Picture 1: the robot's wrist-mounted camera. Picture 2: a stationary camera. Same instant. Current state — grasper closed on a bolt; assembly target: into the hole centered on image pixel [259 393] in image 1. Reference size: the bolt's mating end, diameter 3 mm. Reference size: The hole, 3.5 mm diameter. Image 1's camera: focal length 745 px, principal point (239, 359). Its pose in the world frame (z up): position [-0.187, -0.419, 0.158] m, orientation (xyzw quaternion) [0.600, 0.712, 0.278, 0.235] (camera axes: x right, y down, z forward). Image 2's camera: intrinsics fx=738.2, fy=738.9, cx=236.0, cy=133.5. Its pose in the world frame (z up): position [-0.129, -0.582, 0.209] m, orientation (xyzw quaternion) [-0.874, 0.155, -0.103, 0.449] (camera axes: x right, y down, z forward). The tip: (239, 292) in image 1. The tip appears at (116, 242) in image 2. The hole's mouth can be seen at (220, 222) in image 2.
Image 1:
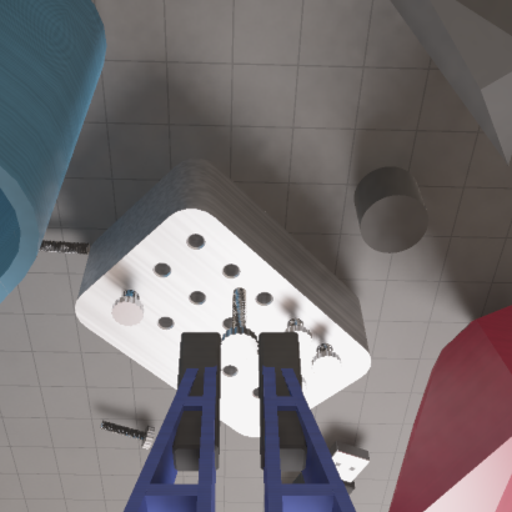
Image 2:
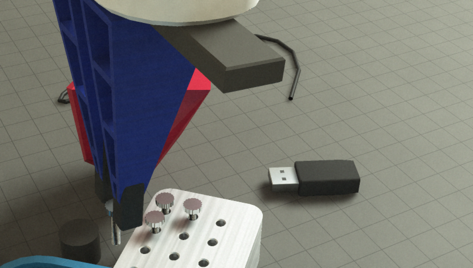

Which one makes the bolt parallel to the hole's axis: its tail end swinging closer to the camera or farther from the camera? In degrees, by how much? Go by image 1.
3.2 deg closer
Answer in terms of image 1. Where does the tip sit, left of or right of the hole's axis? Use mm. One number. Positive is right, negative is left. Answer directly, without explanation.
-4.2
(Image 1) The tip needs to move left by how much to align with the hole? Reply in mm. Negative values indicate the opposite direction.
-4.2
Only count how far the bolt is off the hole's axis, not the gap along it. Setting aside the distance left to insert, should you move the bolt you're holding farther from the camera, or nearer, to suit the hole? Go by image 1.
Farther
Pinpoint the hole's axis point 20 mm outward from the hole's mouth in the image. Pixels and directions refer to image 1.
(261, 452)
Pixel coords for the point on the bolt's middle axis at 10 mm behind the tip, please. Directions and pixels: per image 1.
(239, 325)
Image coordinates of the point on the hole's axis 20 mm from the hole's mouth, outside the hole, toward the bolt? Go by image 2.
(221, 181)
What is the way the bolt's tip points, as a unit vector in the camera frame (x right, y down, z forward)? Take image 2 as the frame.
[-0.09, 0.83, 0.55]
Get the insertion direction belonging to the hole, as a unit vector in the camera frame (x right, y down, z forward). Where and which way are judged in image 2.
[-0.04, 0.82, 0.58]
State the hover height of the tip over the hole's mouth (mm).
14.0
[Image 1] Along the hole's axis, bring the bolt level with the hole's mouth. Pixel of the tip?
(239, 253)
